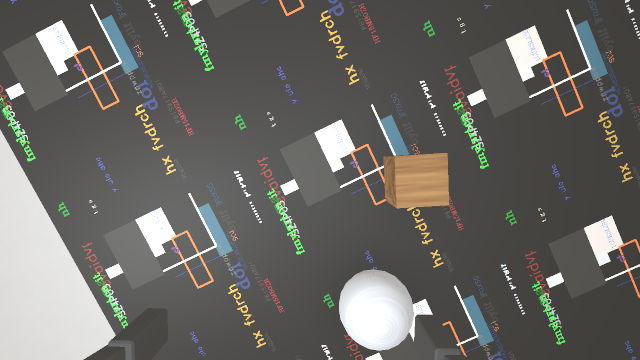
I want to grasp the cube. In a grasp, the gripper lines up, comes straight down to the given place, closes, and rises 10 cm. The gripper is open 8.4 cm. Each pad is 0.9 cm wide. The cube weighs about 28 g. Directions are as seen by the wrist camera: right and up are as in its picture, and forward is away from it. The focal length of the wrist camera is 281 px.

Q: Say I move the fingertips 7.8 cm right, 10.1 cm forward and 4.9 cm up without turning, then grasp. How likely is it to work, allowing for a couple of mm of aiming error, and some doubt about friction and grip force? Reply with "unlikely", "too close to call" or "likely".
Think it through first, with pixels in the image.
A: Open fingertips: (356, 180) and (476, 182)
Their height above the table: 3.2 cm
Way in: clear.
The fingers overlap it by 0.4 cm from their tips.
Width at the pads: 3.6 cm
Once gripped, the pads press on it head-on.
Weight: about 28 g
Center of mass: (413, 178), 0.1 cm horizontally from the middle of where it's gripped
The pads can hold that.
Answer: likely
